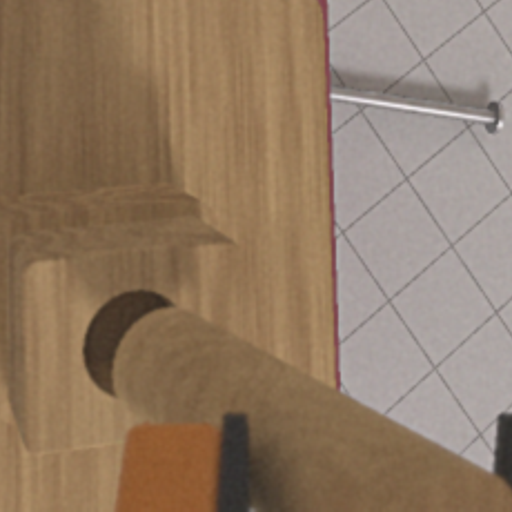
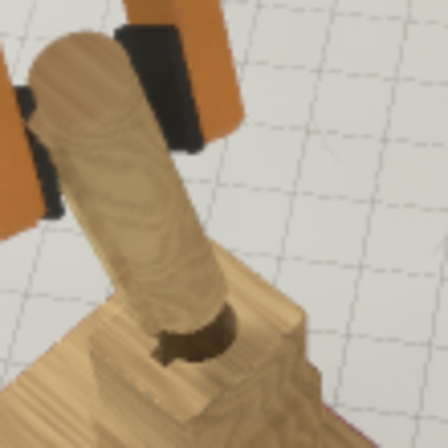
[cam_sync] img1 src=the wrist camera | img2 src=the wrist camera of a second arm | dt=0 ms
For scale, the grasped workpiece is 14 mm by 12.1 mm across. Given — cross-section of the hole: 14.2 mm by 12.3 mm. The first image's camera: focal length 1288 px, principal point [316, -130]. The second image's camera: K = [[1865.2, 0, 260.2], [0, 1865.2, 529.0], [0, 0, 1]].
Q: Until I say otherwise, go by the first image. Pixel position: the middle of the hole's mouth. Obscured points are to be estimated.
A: [136, 344]
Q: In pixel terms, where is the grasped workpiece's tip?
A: [165, 365]
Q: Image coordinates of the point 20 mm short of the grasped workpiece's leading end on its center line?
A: [248, 419]
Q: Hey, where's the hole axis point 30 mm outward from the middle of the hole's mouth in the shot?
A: [199, 424]
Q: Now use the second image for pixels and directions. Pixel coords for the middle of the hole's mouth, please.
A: [196, 326]
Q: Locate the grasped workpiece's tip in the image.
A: [184, 293]
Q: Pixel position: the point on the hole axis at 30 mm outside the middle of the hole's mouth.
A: [179, 198]
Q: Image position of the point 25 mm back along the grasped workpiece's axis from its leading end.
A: [140, 204]
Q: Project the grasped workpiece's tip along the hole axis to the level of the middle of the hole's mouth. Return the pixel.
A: [190, 332]
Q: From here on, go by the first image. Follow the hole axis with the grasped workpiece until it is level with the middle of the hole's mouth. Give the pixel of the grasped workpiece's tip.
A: [147, 343]
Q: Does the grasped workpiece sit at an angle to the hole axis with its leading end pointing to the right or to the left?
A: left
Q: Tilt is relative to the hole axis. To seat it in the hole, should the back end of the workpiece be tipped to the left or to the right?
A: left
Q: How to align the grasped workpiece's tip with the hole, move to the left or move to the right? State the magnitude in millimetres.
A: 1.3 mm left
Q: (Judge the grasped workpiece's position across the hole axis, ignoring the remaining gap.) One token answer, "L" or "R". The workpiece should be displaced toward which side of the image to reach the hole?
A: L
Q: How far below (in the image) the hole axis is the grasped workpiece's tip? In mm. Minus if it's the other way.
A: -0.1
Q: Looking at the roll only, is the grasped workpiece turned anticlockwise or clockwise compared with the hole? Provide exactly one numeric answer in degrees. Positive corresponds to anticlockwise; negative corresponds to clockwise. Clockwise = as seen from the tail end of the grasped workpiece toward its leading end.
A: -2.3
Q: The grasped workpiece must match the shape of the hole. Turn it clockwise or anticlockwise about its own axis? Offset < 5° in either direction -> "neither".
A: neither
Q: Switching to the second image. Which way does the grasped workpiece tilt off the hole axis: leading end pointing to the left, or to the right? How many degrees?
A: 9.1° right
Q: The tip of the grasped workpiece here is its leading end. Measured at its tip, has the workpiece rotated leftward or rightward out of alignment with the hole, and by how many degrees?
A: Rightward, 9.1°
